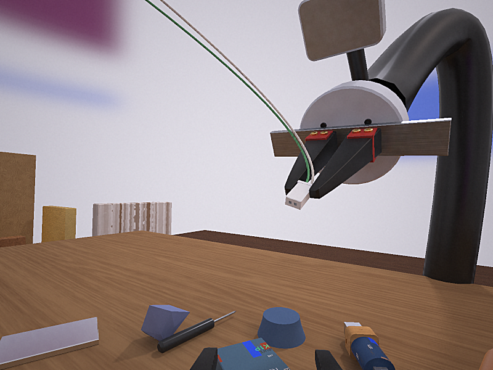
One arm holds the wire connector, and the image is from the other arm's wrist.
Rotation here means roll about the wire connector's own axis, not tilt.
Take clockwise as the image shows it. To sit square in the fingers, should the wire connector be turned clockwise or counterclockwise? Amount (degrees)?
counterclockwise, 15°
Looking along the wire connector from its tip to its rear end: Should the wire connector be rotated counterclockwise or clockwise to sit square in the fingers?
counterclockwise
